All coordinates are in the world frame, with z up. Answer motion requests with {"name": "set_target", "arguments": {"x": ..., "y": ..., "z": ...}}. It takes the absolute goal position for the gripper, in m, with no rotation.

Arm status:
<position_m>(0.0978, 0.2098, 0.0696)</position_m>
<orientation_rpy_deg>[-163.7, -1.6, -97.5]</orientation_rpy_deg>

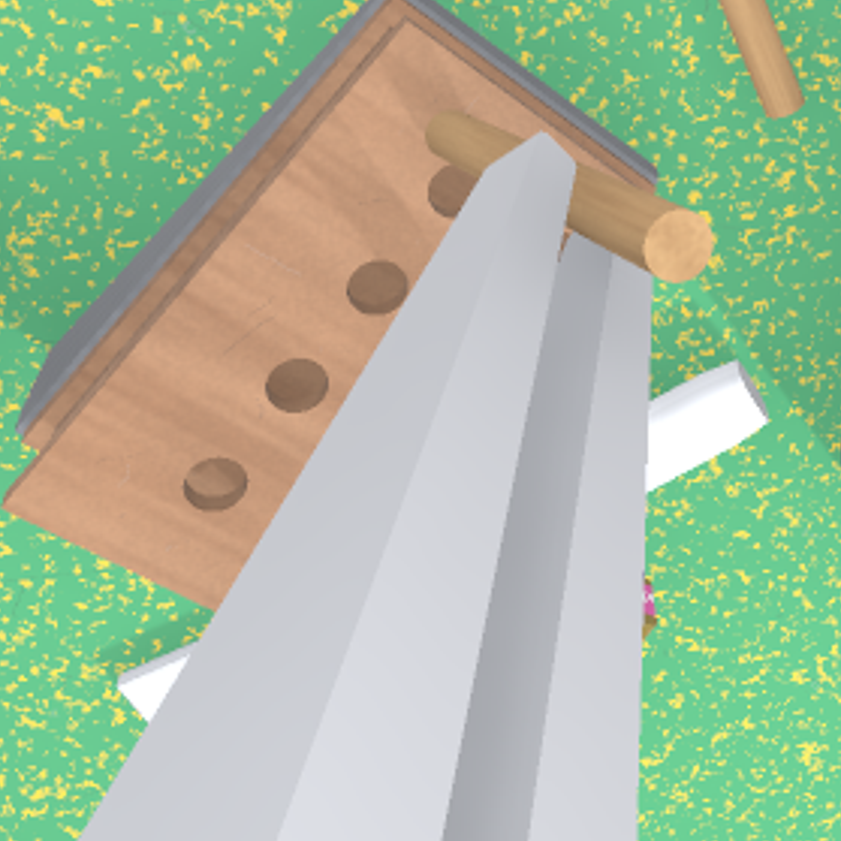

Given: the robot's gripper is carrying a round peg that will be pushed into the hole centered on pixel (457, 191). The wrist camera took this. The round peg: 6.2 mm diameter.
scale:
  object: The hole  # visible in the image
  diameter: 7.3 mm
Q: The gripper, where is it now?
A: (0.0978, 0.2098, 0.0696)
